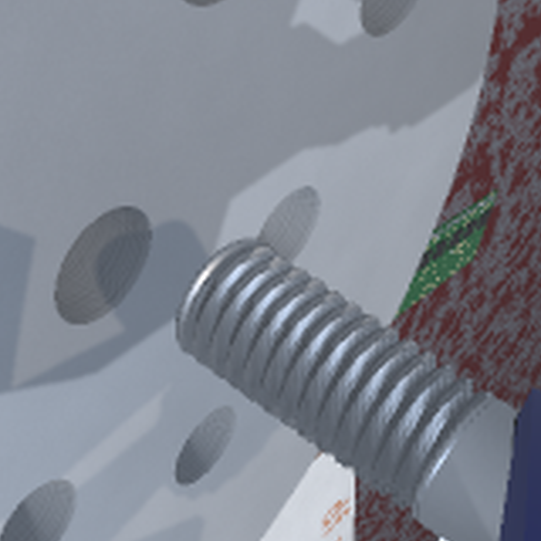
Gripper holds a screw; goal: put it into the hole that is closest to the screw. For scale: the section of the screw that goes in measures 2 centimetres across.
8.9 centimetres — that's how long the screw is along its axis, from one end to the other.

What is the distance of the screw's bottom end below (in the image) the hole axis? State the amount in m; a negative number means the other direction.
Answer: -0.006
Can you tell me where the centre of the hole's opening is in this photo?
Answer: (104, 266)
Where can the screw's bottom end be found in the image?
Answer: (220, 294)
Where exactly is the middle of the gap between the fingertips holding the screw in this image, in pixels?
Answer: (538, 498)
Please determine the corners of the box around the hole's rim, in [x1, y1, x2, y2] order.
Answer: [54, 206, 151, 325]
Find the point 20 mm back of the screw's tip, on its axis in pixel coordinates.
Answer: (324, 367)
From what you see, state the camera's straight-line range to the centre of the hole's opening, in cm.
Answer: 15.6 cm
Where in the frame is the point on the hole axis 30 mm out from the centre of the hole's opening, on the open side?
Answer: (246, 364)
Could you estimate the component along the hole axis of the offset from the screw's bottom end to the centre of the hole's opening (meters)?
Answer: 0.021
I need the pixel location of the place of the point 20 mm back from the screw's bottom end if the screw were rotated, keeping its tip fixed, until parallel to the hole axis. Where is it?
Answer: (326, 364)
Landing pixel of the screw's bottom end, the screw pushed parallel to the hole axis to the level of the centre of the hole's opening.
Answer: (123, 230)
